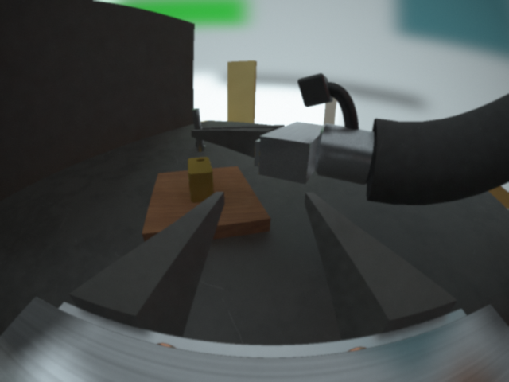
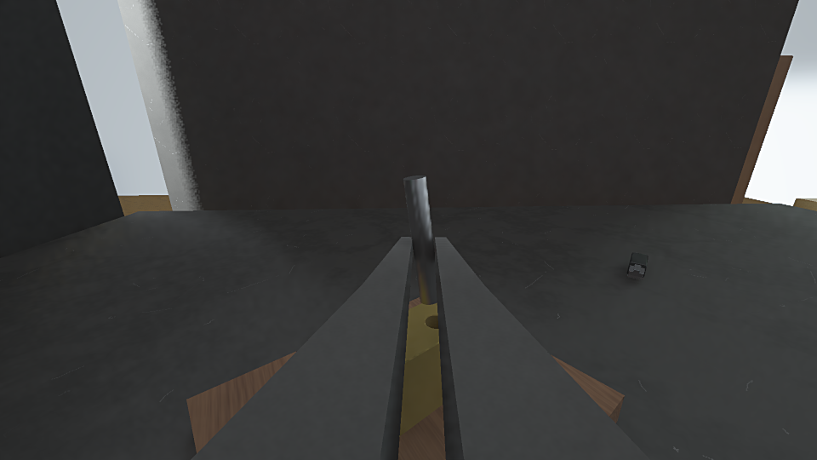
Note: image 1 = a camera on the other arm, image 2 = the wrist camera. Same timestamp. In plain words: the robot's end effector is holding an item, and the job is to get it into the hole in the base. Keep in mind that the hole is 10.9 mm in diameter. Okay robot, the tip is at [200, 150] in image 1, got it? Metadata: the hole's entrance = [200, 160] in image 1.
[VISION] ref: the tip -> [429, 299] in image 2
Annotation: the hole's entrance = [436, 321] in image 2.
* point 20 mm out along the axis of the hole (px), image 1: [199, 145]
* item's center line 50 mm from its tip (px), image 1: [196, 112]
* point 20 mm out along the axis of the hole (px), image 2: [437, 283]
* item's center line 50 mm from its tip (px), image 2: [415, 188]
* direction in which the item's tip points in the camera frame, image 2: [0.13, 0.94, 0.33]
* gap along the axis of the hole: 14.3 mm
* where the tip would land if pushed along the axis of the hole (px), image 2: [429, 326]
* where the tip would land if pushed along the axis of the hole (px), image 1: [201, 161]

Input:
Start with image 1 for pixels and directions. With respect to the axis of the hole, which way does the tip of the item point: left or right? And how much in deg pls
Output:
right, 4°

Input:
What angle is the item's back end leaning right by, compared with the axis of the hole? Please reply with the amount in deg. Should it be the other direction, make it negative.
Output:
-4

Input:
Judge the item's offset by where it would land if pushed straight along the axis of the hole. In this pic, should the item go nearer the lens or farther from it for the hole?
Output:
Farther

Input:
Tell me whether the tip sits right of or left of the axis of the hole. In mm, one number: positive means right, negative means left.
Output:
1.2

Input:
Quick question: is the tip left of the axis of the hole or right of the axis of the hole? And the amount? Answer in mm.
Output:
right, 1.2 mm

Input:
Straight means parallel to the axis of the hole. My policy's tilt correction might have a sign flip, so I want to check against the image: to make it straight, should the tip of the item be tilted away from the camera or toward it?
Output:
The tip should be tilted toward the camera.
